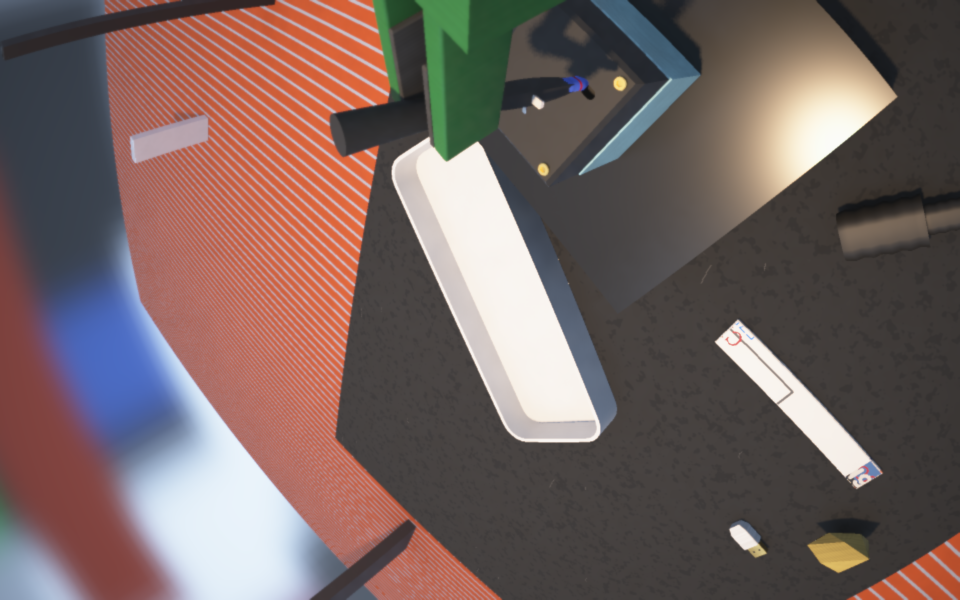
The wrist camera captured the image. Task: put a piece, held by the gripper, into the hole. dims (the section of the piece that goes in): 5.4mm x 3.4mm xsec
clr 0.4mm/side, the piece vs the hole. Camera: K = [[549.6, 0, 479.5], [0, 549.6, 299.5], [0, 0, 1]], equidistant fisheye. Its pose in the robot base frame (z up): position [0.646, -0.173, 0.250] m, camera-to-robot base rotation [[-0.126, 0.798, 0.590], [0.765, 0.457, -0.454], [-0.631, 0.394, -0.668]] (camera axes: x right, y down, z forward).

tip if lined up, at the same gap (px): x=557, y=98

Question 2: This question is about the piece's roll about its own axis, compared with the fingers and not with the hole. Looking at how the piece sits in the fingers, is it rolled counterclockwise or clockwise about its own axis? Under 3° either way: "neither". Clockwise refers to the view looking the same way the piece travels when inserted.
counterclockwise
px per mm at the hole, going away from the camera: 2.5

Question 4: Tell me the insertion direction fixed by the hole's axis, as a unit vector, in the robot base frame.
[0.00, 0.00, -1.00]

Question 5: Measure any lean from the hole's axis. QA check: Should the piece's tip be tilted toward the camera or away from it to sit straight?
The tip should be tilted 21° away from the camera.

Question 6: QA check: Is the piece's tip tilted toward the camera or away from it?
The tip is tilted 21° toward the camera.
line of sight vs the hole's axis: 29°

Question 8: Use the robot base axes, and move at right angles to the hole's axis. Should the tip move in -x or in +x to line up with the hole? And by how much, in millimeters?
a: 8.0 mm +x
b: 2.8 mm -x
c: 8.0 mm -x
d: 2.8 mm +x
a
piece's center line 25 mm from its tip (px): x=517, y=93
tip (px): x=585, y=82
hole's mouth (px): x=588, y=92
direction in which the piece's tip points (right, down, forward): [0.85, -0.34, 0.39]
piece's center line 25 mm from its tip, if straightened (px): x=540, y=89
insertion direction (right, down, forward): [0.63, -0.39, 0.67]

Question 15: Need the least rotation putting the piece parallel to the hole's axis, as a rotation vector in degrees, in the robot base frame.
[-19, -9, 0]

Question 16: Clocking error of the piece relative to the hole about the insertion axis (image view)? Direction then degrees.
CCW 20 deg

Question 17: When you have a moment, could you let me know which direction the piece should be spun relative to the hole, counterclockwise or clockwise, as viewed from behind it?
Clockwise
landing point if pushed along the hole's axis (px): x=614, y=77

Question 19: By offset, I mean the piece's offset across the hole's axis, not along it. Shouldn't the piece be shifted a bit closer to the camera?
No
